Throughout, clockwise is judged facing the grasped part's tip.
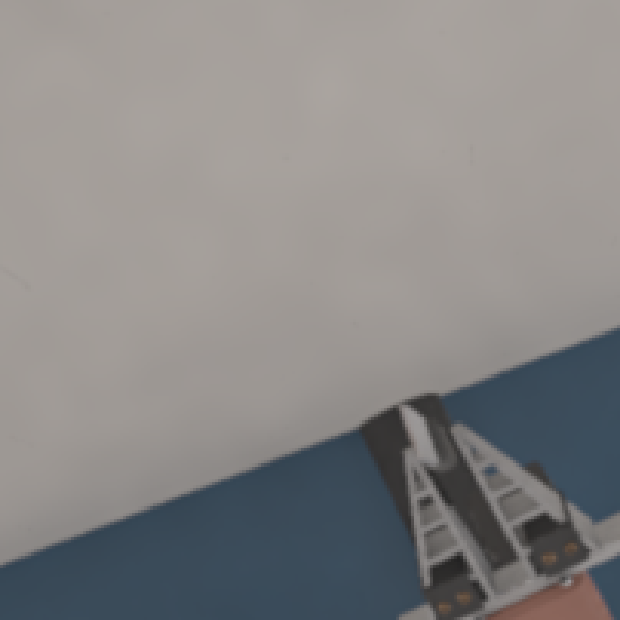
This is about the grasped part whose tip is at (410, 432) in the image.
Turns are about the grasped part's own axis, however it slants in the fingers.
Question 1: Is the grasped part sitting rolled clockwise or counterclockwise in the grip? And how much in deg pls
6.0° clockwise
